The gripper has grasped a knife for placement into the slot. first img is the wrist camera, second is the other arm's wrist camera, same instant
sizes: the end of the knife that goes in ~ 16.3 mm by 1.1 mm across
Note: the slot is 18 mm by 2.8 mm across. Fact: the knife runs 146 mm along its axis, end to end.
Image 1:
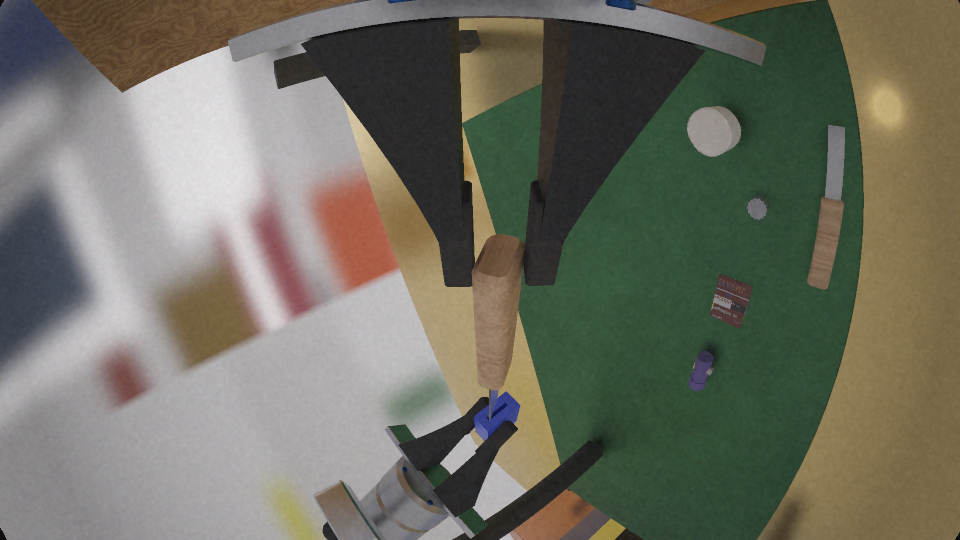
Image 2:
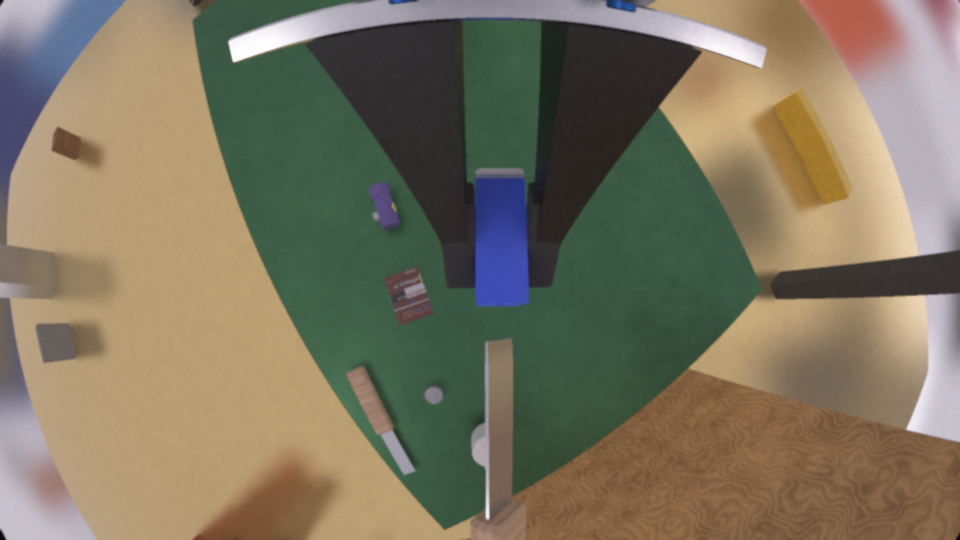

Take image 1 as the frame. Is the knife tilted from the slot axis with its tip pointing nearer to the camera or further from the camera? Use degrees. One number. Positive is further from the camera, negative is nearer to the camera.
0
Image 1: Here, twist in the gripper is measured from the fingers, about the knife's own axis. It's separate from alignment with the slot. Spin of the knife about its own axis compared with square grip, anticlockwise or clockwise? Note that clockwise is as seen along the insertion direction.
clockwise
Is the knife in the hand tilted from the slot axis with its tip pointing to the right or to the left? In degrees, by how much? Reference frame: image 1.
0 degrees
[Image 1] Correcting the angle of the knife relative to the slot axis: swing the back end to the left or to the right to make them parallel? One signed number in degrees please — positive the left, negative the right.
0
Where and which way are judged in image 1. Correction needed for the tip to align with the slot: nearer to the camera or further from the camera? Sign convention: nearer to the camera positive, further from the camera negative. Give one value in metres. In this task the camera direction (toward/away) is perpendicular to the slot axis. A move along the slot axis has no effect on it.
-0.0034
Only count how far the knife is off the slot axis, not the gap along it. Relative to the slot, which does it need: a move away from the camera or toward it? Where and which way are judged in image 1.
away
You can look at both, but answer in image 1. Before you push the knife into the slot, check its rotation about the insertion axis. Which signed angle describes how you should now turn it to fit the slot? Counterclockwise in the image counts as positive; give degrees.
-31°
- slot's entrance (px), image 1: (497,411)
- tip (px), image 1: (493,410)
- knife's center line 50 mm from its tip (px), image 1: (494,380)
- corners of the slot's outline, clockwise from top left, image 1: (486,417), (505,402), (508,404), (488,420)
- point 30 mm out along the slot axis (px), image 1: (498,395)
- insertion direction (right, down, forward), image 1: [0.01, 0.68, 0.73]
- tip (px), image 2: (499,339)
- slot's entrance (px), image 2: (500,304)
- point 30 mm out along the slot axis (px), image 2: (500,393)
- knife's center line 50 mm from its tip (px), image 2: (499,481)
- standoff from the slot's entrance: 0.0115 m
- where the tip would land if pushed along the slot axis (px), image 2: (499,304)
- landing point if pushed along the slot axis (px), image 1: (492,415)
